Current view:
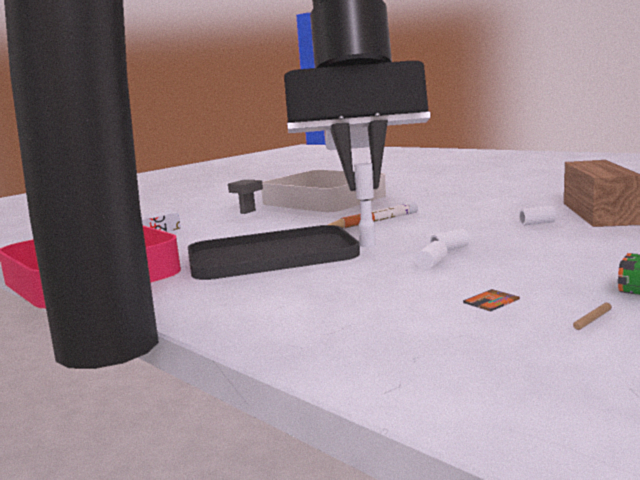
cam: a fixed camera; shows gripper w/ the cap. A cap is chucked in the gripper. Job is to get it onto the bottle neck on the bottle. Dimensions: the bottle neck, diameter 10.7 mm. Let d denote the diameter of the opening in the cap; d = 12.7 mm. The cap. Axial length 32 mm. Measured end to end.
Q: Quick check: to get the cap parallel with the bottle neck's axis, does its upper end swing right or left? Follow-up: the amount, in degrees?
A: 0 degrees
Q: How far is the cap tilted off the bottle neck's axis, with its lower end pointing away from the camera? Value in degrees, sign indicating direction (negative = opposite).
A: 0
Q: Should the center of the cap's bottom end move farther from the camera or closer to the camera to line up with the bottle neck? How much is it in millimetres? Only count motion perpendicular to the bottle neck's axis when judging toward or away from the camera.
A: Unclear from this view: probably between 8.0 mm closer and 12.0 mm farther. I'd look again from closer, or from another side.
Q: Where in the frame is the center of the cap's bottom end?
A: (364, 197)
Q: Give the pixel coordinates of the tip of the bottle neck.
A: (365, 200)
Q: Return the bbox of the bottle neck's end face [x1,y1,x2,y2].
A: [359, 199, 370, 201]
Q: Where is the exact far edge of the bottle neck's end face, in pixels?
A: (365, 199)
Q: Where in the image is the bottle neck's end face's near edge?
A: (365, 201)
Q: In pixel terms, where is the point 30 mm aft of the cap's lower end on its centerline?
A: (363, 166)
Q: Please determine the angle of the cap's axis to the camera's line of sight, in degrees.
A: 79 degrees
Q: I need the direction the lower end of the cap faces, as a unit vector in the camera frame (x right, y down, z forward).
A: [0.07, 0.96, 0.26]
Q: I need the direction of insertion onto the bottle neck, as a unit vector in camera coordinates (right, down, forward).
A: [0.08, 0.96, 0.25]
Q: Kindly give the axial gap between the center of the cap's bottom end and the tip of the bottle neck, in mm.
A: 2.6 mm
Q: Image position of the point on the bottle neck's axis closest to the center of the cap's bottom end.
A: (365, 197)
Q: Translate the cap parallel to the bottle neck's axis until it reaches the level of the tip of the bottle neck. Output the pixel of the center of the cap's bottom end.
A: (365, 200)
